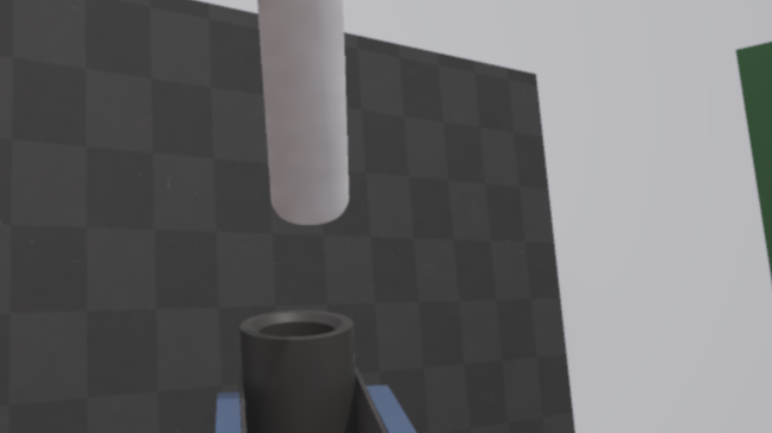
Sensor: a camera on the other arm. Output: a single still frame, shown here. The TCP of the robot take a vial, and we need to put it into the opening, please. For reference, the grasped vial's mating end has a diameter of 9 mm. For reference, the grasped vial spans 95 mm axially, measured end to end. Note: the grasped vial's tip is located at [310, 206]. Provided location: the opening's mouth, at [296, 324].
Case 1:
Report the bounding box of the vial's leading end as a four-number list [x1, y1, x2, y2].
[275, 189, 344, 224]

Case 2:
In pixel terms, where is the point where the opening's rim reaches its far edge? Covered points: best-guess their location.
[296, 314]

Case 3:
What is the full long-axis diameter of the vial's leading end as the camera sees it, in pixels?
69 px

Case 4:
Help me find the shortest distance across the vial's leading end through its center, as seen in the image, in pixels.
35 px

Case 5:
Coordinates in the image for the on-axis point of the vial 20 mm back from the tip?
[302, 48]

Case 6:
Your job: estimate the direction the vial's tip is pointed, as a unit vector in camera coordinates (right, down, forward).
[0.08, 0.90, 0.42]

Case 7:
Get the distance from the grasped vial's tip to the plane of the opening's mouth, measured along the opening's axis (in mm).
17.8 mm

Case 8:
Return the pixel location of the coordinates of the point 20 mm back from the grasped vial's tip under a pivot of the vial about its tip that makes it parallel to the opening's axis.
[302, 36]

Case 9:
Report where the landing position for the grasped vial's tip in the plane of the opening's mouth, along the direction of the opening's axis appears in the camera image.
[317, 356]

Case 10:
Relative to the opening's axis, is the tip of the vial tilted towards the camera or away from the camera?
Away

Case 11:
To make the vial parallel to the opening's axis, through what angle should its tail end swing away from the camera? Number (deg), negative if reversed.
23.0

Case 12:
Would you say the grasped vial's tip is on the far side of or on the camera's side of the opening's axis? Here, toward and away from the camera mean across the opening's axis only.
Camera's side

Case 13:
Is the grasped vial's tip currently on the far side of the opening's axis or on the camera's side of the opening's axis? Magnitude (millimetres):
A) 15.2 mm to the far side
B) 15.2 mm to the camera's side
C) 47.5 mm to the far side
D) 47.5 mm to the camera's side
B

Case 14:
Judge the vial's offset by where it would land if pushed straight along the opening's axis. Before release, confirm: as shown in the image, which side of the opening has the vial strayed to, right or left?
Right

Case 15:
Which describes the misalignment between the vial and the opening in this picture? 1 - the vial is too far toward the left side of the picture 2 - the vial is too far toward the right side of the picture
2

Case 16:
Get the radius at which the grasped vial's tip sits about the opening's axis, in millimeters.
15.4 mm
